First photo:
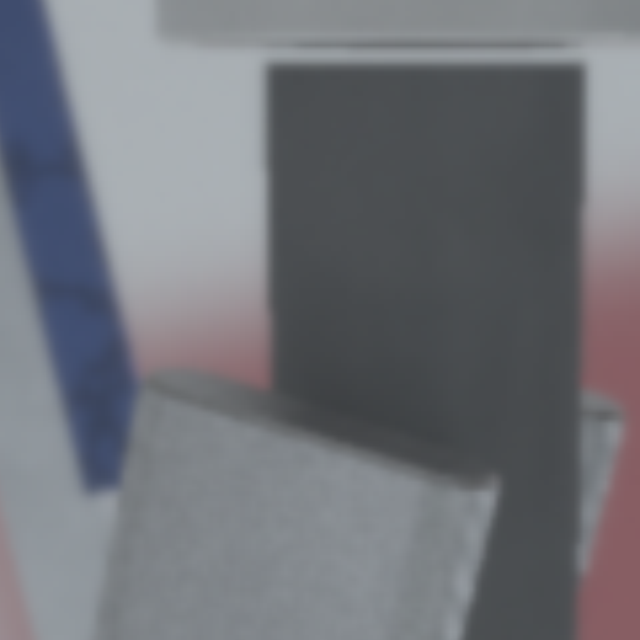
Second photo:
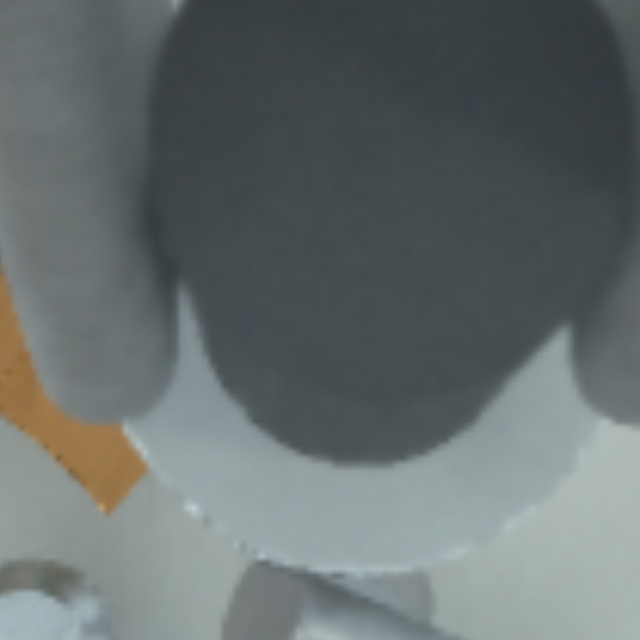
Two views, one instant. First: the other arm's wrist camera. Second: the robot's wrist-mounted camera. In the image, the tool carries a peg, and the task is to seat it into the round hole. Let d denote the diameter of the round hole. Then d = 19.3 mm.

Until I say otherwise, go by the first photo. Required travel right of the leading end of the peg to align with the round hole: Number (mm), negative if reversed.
0

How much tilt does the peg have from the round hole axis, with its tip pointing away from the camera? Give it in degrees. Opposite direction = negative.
0
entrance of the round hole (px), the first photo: (425, 45)
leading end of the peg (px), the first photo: (425, 62)
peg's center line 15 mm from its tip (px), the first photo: (425, 317)
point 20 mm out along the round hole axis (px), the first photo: (425, 383)
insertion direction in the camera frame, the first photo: [0.00, -0.97, -0.23]
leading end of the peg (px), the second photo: (364, 286)
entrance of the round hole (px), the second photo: (363, 289)
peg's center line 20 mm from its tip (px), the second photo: (373, 236)
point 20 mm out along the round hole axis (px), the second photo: (373, 238)
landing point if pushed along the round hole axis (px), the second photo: (363, 289)
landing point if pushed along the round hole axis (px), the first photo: (425, 45)

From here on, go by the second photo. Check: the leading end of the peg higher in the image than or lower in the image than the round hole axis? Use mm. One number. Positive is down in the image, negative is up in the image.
0

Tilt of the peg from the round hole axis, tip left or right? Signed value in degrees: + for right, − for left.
0
